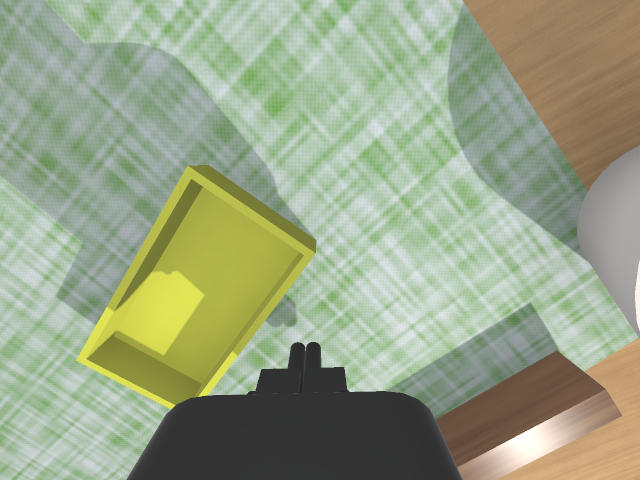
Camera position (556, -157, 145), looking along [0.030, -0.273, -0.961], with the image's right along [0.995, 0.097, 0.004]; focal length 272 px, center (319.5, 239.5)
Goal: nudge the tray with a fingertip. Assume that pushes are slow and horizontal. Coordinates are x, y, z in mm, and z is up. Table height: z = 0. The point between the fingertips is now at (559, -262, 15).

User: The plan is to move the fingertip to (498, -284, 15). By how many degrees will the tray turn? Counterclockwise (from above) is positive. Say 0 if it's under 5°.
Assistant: -15

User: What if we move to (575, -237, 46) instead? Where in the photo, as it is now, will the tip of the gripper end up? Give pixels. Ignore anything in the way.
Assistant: (343, 358)

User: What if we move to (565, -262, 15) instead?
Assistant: (316, 356)

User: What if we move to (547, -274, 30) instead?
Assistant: (280, 392)

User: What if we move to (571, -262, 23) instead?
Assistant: (328, 367)
